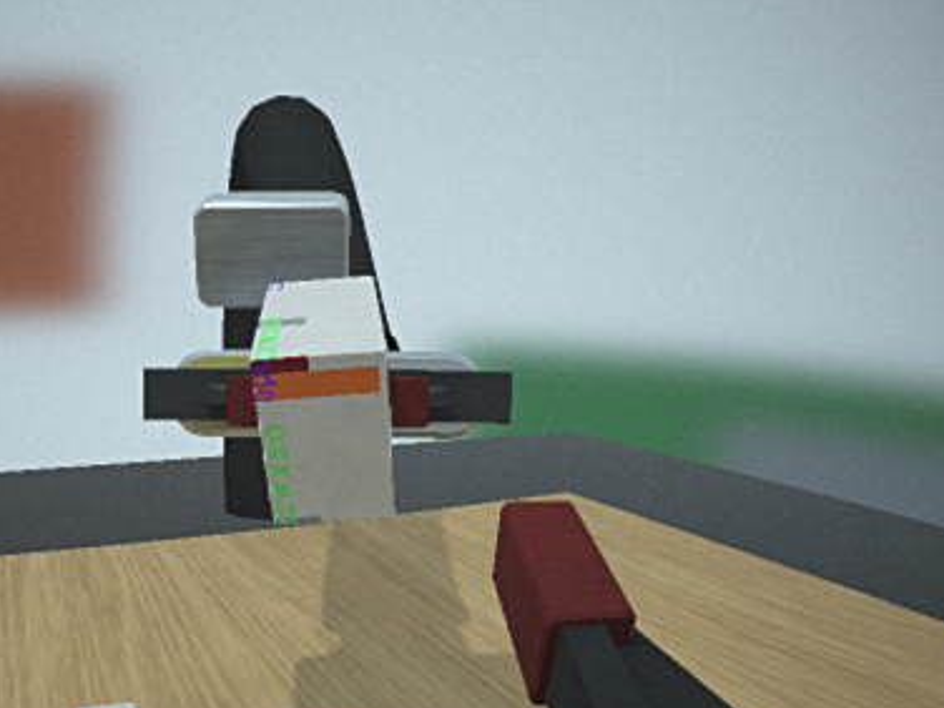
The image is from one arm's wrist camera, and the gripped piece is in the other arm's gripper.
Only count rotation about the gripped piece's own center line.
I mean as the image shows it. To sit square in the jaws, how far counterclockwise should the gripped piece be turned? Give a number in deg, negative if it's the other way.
-6

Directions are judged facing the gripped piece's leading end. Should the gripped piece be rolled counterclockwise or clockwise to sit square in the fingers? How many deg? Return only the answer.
6° clockwise

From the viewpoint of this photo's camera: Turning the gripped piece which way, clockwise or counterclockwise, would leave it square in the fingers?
clockwise
